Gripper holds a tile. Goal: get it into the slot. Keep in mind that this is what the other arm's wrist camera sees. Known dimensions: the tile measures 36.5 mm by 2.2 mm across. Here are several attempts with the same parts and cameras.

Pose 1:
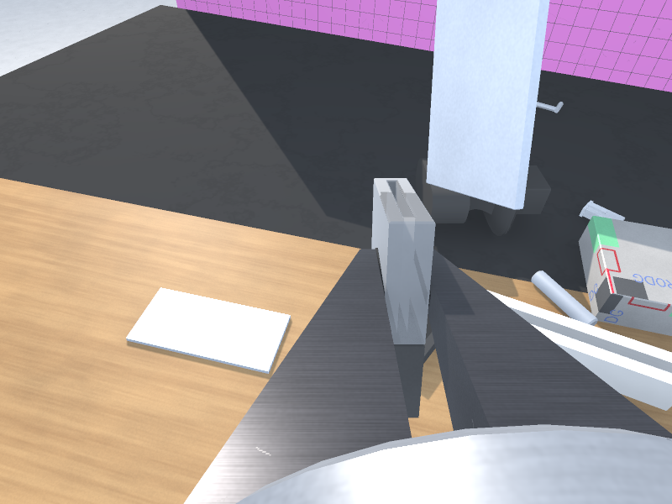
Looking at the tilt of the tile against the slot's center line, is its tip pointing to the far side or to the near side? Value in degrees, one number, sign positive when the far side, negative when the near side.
-4

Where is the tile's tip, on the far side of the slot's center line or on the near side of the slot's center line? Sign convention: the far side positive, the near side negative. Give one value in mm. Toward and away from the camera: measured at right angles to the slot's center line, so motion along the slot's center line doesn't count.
-8
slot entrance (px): (399, 196)
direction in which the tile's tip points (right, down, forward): [0.00, 0.95, 0.31]

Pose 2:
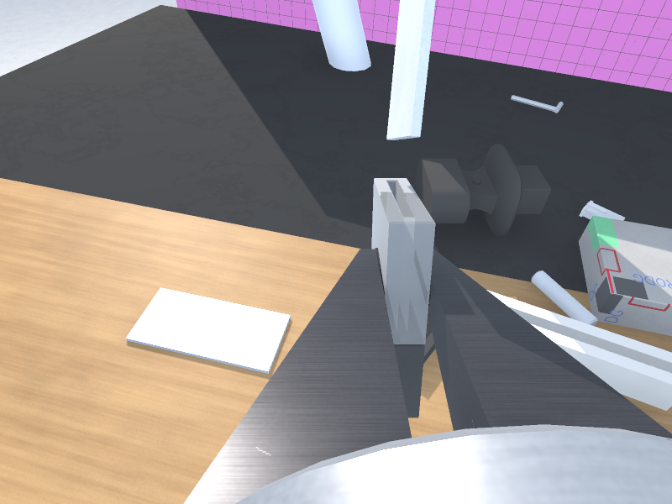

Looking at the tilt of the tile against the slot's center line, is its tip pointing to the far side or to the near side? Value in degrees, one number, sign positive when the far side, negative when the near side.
-10

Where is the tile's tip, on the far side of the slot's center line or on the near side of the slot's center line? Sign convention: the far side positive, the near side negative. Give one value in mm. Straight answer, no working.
3
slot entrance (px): (399, 196)
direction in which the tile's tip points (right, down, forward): [-0.07, 0.97, 0.22]

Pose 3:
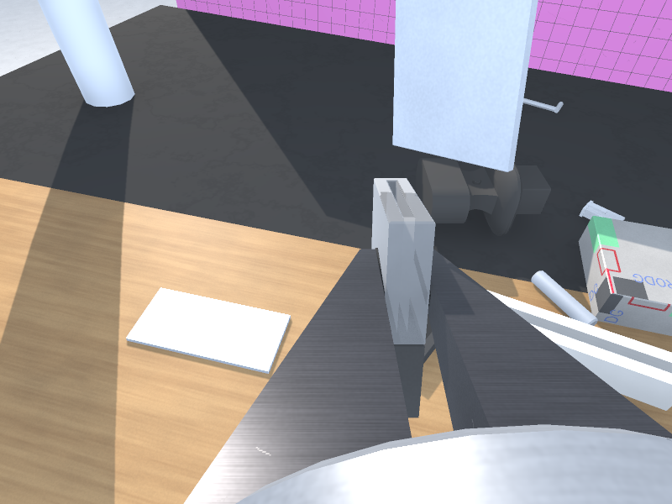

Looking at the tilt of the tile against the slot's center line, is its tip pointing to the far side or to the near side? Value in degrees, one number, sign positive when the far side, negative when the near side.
5

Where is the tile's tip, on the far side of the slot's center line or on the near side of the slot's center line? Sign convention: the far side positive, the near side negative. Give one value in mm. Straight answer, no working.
-1
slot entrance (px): (399, 196)
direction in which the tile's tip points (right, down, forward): [0.04, 0.89, 0.46]

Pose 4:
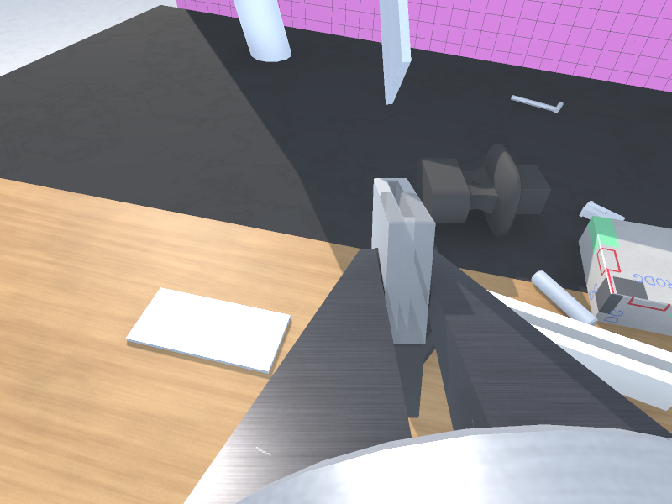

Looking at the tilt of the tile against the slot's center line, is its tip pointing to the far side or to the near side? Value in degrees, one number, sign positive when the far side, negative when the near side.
-19

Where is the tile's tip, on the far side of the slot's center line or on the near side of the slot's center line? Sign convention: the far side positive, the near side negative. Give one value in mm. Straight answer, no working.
15
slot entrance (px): (399, 196)
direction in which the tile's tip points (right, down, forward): [0.07, 1.00, 0.04]

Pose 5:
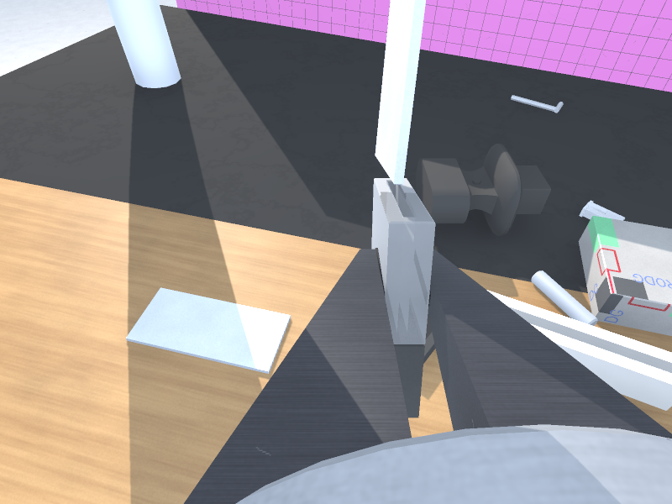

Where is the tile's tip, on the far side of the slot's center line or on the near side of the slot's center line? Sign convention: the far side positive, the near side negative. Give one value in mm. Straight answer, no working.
2
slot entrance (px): (399, 196)
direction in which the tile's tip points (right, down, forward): [-0.07, 0.92, 0.38]

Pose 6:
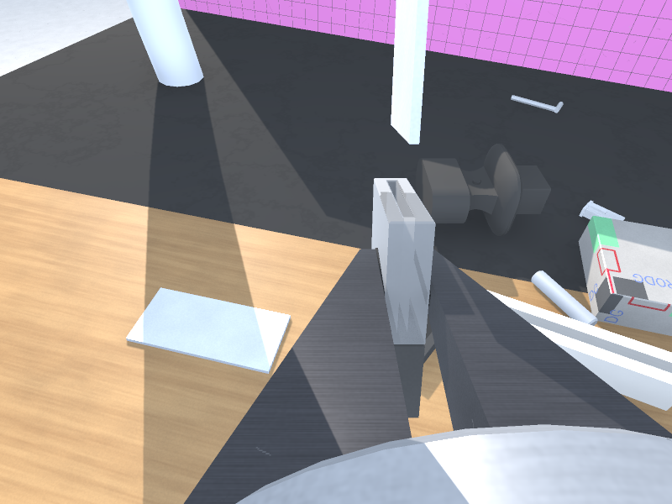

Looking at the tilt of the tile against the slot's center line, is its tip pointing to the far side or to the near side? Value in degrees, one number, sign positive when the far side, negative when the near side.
0

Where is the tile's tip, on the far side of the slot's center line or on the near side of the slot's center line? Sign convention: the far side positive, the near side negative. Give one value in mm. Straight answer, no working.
0
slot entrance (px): (399, 196)
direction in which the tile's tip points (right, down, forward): [0.00, 0.93, 0.38]

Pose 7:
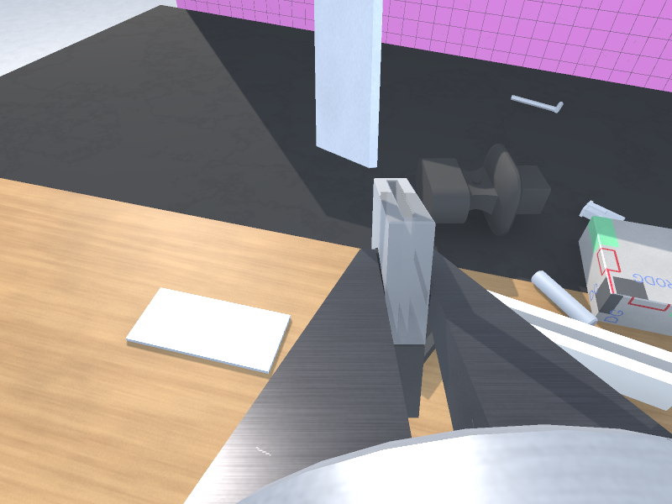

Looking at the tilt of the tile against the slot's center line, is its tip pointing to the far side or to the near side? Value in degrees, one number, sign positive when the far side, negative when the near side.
0

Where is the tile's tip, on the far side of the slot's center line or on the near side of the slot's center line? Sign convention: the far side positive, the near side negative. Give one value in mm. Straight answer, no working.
7
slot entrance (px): (399, 196)
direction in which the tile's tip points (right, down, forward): [0.00, 0.93, 0.38]
